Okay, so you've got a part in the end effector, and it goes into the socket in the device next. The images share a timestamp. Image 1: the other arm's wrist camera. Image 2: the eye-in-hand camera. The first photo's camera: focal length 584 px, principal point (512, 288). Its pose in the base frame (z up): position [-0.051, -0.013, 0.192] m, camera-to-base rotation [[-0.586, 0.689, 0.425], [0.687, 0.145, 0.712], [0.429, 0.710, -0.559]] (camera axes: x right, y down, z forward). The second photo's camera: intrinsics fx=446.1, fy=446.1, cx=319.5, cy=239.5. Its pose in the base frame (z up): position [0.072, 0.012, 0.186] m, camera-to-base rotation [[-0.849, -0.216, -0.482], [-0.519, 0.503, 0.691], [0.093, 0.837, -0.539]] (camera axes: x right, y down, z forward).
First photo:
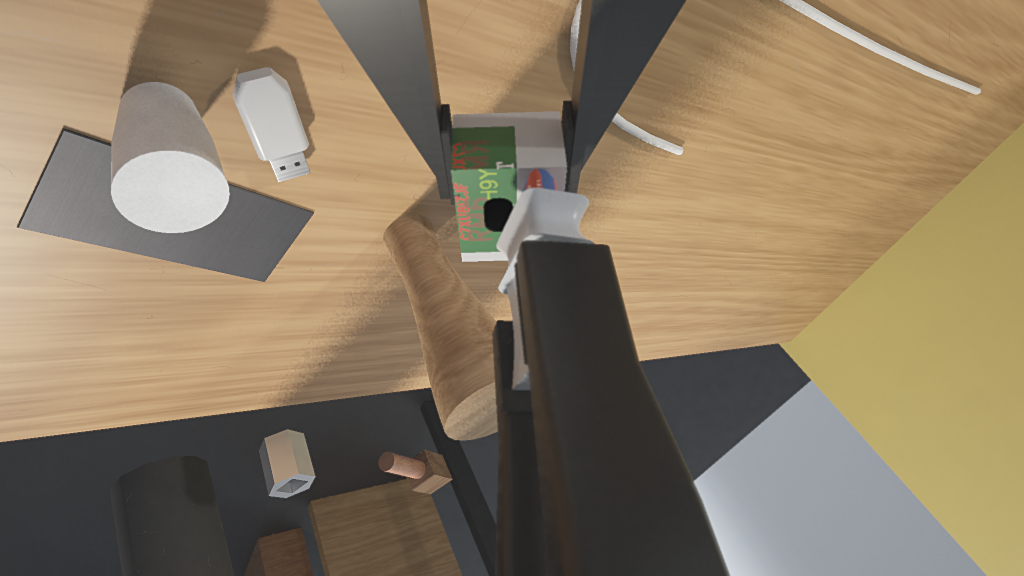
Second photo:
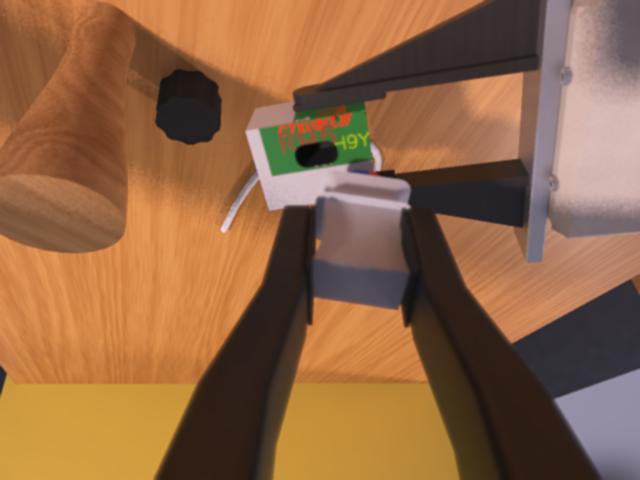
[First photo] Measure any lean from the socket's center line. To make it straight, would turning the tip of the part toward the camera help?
No

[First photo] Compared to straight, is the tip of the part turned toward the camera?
Yes

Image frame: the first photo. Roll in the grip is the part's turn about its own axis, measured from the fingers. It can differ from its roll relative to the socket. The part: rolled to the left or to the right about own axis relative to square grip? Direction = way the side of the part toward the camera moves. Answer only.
Right

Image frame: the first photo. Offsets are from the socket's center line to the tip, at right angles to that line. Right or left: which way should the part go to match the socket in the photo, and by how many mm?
Left, 10.9 mm

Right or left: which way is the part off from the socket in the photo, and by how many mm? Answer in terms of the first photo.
Right, 10.9 mm

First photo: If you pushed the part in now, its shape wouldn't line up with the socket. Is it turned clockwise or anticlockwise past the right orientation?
It's turned clockwise past it.

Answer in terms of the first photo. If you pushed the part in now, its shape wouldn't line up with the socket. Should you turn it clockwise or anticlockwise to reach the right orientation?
Turn it anticlockwise.

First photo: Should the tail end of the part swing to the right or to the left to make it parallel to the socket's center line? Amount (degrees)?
Left, 1 deg

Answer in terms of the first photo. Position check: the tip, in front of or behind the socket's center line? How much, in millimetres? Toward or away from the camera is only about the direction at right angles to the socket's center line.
In front, 14.0 mm
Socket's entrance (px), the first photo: (498, 215)
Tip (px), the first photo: (536, 180)
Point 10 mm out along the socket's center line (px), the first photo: (499, 242)
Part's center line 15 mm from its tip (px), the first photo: (540, 226)
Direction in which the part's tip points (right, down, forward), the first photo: [-0.05, -0.86, 0.50]
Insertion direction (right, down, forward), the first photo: [-0.04, -0.82, 0.58]
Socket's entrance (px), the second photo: (316, 154)
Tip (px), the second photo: (364, 176)
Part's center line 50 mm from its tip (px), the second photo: (357, 273)
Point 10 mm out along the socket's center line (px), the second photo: (315, 167)
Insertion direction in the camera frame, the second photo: [0.03, -0.57, 0.82]
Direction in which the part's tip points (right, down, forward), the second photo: [0.11, -0.59, 0.80]
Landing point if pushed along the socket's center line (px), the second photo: (363, 175)
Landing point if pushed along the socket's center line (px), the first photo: (536, 177)

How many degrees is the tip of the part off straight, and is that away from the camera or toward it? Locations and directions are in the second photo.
2°, toward the camera

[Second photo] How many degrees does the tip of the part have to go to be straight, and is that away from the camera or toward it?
2°, away from the camera
